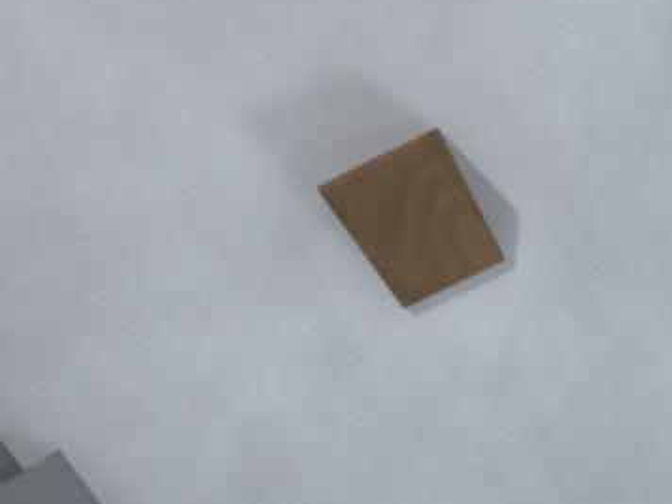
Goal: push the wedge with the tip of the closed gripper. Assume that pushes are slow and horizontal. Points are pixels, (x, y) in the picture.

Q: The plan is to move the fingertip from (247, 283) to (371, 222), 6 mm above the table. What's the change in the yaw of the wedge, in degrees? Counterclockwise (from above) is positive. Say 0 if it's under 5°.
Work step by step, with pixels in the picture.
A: In the picture, it goes mostly right.
The center of mass is at (408, 205).
The push's line passes through the center of mass.
Pushing right, through the center of mass, slides it with almost no turn.
Answer: 0
